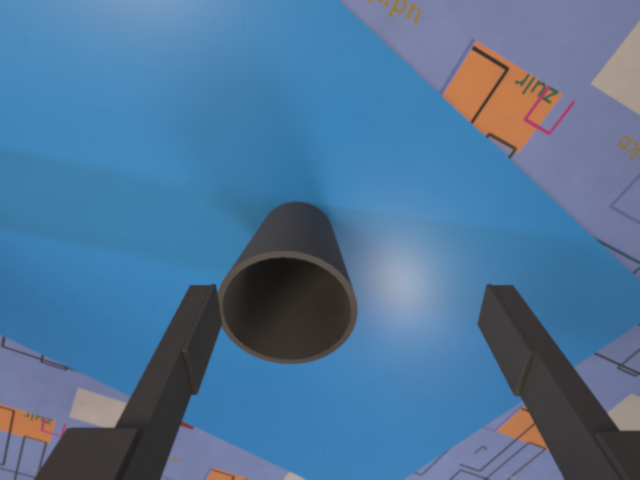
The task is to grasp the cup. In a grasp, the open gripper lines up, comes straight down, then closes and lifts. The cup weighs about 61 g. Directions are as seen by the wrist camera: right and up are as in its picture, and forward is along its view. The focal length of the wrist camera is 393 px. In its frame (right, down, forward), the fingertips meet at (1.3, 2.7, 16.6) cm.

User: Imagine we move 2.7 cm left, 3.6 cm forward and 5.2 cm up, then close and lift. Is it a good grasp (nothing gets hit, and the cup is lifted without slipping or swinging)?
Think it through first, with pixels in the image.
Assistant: Open fingertips: (185, 191) and (399, 190)
Their height above the table: 6.5 cm
Way in: clear.
Between the pads: nothing. They close 1.1 cm to the side of it.
Answer: No

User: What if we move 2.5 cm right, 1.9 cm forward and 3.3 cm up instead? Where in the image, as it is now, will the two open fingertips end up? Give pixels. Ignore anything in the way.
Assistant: (283, 226) and (519, 226)

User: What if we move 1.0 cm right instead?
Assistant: (242, 303) and (504, 303)

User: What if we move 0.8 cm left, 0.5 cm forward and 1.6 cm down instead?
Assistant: (203, 337) and (456, 338)

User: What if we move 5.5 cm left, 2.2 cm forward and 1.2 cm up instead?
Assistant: (116, 271) and (346, 271)
